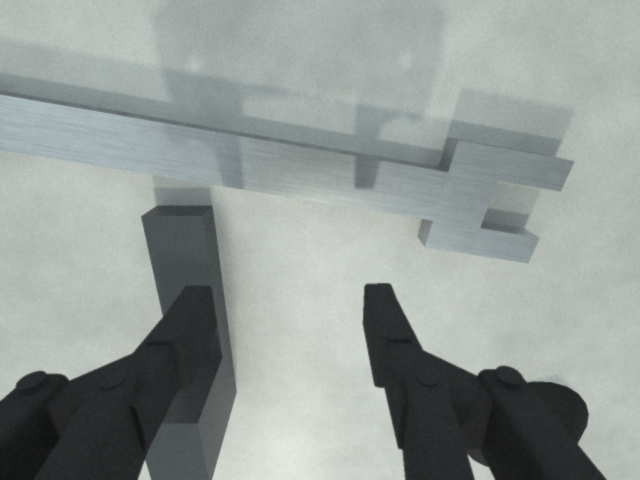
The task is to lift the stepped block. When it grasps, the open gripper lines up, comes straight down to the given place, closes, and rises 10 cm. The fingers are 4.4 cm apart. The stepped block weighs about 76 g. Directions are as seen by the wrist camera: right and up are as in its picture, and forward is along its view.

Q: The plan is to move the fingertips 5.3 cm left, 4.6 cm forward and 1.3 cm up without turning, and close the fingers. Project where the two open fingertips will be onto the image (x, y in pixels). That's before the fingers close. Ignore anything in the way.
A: [125, 256] and [227, 255]

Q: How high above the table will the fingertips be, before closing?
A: 1.9 cm

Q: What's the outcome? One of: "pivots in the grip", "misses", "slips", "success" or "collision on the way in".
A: misses
